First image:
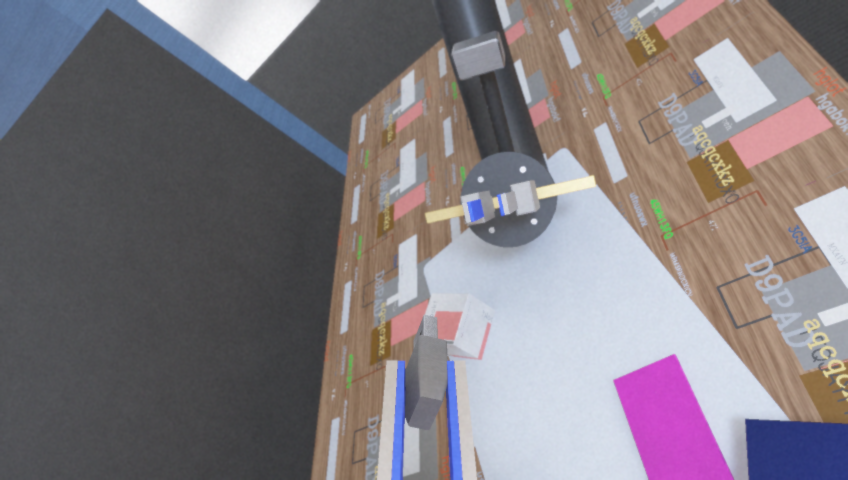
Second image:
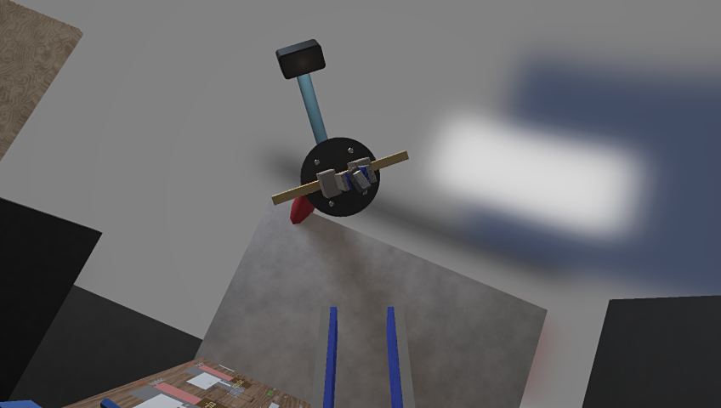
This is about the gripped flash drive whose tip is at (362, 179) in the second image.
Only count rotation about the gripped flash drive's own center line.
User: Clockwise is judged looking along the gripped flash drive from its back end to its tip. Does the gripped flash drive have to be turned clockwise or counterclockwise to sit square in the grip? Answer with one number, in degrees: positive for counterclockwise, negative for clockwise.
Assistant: +17
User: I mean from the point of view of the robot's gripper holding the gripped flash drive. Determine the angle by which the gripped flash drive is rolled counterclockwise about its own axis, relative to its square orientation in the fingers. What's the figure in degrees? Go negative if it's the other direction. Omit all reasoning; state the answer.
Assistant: -17
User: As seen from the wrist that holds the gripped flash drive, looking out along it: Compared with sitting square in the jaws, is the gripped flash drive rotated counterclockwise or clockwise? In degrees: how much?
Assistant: Clockwise, 17 degrees
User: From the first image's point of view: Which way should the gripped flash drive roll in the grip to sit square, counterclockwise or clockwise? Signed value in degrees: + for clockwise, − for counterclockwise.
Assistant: -17
